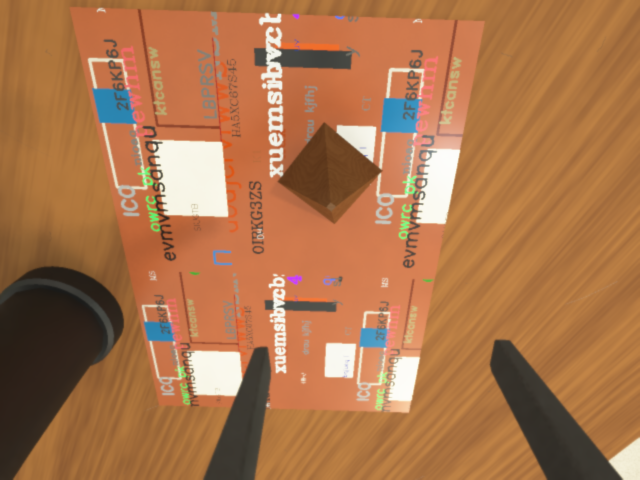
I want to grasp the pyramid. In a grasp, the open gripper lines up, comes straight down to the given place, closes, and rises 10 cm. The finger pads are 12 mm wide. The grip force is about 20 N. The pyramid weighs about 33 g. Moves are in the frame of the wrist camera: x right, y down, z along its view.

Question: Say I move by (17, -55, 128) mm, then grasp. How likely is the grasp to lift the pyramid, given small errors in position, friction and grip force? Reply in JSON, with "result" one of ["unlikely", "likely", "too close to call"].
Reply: {"result": "unlikely"}

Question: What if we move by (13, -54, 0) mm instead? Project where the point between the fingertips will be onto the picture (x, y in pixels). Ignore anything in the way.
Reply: (427, 166)

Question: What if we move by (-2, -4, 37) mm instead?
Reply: (358, 316)

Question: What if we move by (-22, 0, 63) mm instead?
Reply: (308, 313)

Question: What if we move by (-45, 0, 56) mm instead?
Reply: (254, 316)

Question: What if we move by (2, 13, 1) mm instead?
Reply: (387, 400)

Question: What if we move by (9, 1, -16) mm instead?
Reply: (425, 378)

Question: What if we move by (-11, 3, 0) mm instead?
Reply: (339, 366)

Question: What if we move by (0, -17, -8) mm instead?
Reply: (384, 300)
